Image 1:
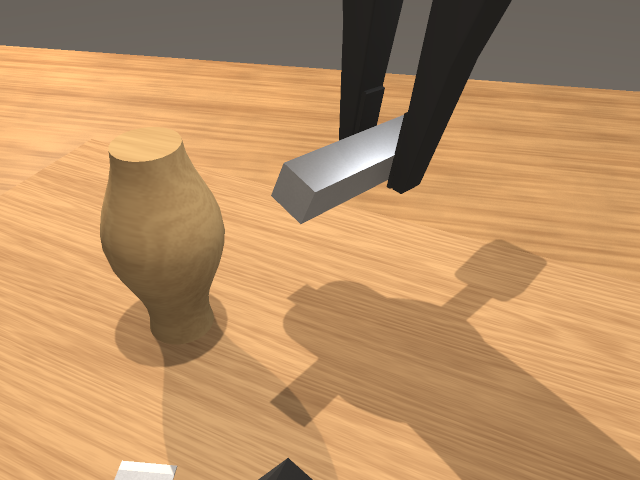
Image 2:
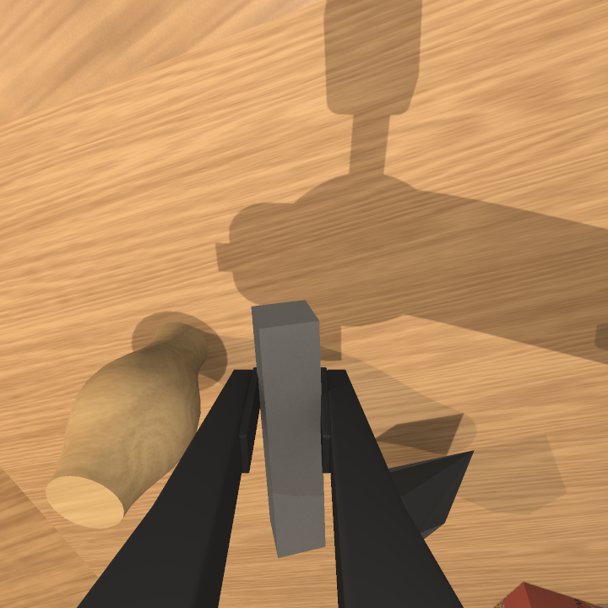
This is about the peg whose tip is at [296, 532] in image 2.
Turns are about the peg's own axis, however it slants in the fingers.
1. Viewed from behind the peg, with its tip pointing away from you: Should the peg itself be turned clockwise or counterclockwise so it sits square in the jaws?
clockwise

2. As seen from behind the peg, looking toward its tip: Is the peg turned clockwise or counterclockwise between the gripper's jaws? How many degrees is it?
counterclockwise, 14 deg

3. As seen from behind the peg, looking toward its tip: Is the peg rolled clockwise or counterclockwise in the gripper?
counterclockwise
